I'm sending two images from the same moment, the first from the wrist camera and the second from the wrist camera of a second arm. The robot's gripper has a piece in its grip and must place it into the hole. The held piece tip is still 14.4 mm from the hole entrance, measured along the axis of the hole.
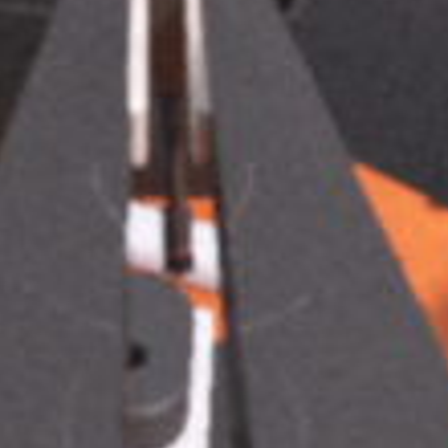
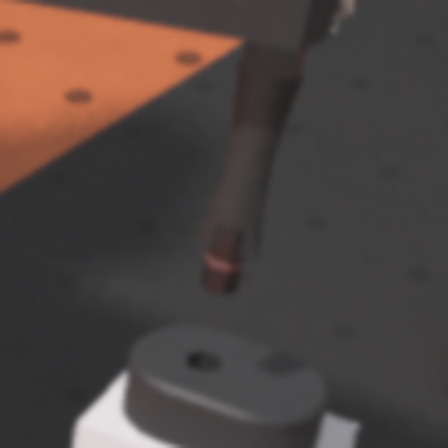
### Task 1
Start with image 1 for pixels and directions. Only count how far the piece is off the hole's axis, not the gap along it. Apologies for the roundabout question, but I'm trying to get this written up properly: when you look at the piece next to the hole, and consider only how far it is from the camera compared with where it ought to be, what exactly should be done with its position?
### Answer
Move it closer to the camera
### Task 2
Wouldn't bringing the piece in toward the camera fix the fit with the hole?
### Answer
Yes
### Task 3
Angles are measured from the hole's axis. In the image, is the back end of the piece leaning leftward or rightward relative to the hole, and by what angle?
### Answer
Leftward, 5°
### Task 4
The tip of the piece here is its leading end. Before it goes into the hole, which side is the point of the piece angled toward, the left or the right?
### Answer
It's angled toward the right.
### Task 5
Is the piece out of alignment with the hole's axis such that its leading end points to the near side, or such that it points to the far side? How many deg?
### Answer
near side, 1°
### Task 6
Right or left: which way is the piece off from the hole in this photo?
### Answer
It's off to the right.
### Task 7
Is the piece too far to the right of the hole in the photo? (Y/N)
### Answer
Y
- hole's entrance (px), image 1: x=130, y=355
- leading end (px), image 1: x=178, y=265
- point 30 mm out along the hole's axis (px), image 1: x=137, y=170
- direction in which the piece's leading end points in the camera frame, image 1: [0.06, 0.90, 0.44]
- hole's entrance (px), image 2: x=203, y=361
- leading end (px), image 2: x=218, y=287
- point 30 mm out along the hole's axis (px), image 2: x=247, y=150
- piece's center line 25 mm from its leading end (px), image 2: x=266, y=90
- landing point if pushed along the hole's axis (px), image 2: x=198, y=385
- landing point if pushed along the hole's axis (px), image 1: x=173, y=350
